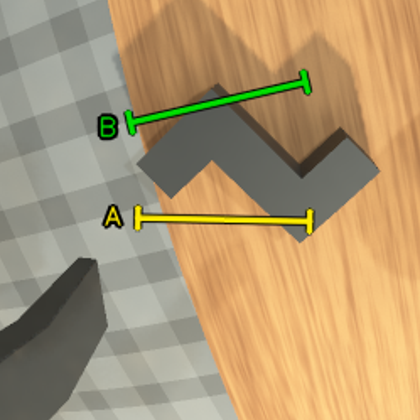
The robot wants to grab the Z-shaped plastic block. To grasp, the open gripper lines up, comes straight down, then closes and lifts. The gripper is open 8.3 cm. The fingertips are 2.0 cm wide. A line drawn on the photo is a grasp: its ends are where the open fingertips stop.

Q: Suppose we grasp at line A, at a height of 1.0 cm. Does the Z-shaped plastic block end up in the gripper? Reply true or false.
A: false
